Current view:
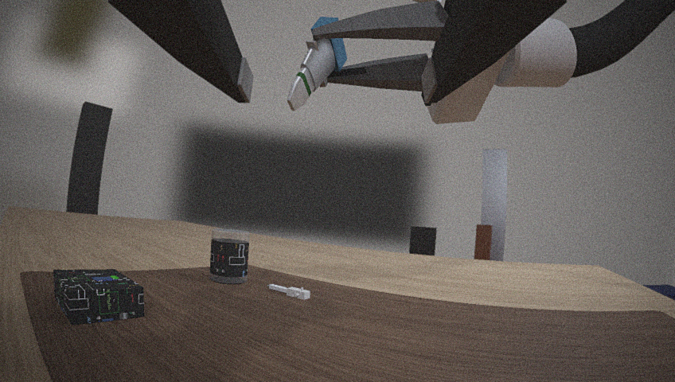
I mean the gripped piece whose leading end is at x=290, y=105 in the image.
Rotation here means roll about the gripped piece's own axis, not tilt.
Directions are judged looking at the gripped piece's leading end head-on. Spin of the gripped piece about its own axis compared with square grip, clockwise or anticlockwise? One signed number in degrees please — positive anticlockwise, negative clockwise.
9

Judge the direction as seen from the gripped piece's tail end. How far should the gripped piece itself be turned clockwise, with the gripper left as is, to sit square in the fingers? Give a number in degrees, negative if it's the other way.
-9
